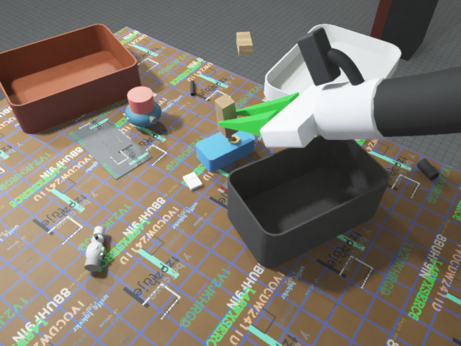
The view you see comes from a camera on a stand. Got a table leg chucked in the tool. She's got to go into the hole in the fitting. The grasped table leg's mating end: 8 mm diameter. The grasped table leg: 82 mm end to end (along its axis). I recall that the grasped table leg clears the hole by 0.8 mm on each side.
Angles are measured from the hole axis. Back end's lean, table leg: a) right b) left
b
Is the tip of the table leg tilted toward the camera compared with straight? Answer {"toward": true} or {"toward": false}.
{"toward": false}
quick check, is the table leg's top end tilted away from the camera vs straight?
no
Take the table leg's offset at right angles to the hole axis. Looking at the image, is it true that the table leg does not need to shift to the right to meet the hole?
No
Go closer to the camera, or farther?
Farther.
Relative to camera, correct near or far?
Far
